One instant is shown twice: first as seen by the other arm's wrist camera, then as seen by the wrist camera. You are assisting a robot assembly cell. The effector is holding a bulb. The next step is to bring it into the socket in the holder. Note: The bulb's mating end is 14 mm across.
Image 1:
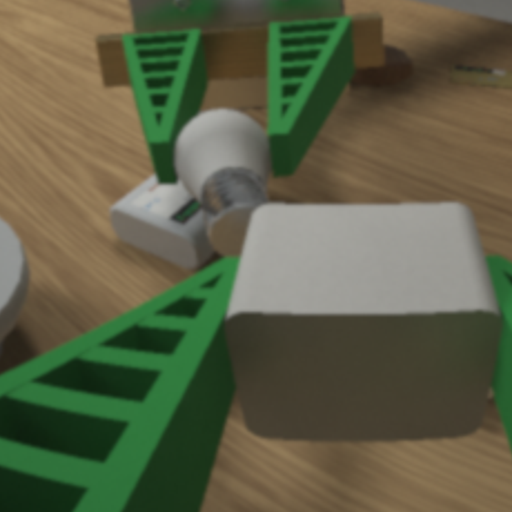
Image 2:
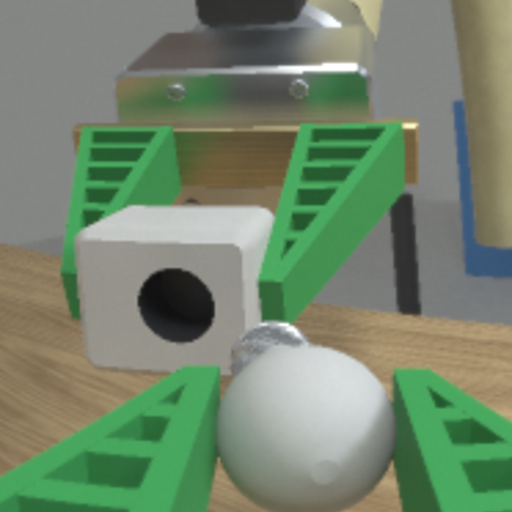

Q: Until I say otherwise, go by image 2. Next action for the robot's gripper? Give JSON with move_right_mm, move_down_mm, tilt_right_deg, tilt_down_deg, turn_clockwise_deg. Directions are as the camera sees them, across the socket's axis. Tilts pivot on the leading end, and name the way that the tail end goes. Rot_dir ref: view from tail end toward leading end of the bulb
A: {"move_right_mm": -19.9, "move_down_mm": -3.7, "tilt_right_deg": -18, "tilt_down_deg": 2, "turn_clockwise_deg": 0}

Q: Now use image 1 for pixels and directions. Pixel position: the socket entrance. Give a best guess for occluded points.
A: (345, 265)

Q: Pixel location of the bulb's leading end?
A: (243, 234)

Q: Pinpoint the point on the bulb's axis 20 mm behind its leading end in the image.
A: (228, 178)

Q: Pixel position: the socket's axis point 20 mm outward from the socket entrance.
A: (347, 199)

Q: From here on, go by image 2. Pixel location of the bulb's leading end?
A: (271, 359)

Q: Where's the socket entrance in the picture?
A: (175, 306)

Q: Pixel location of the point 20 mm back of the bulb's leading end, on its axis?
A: (293, 406)

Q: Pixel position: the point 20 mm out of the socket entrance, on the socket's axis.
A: (139, 343)

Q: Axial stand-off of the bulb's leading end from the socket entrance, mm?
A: 14 mm

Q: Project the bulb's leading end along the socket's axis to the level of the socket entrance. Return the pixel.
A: (284, 331)

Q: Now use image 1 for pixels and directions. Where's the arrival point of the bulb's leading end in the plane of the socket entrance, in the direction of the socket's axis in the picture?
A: (231, 280)

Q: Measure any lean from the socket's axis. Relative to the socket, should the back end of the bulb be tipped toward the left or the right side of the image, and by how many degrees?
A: Toward the right side, 19 degrees

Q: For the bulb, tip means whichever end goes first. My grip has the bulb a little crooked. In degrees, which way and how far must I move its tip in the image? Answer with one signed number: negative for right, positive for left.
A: 19°

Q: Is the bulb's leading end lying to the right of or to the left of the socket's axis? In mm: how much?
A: 19 mm left

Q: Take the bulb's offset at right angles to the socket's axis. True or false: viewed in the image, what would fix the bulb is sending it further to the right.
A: True
